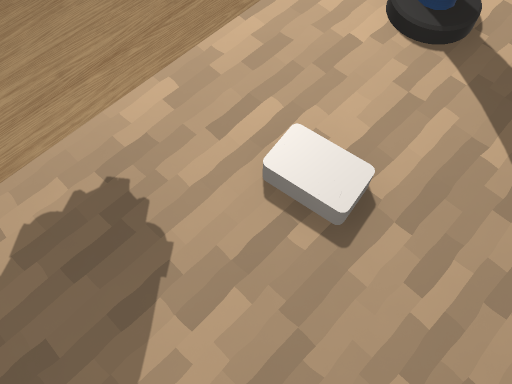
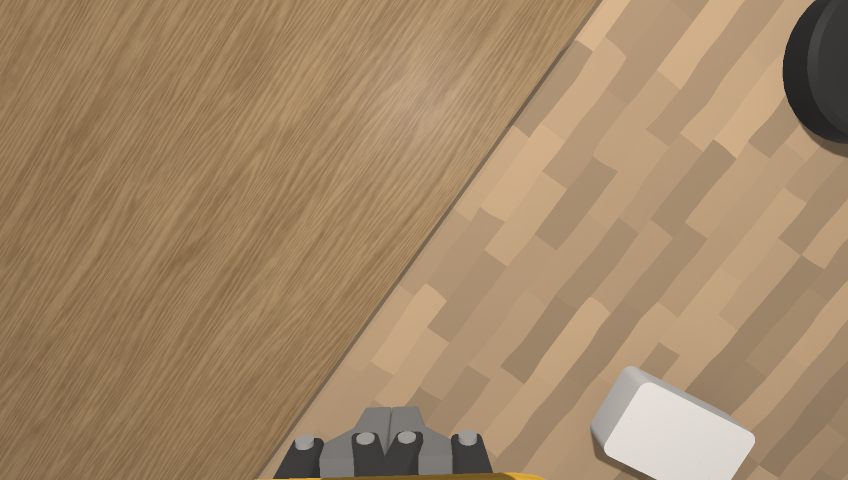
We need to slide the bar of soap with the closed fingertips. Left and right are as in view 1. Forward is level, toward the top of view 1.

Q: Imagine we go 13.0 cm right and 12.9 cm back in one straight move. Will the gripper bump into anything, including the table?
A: No
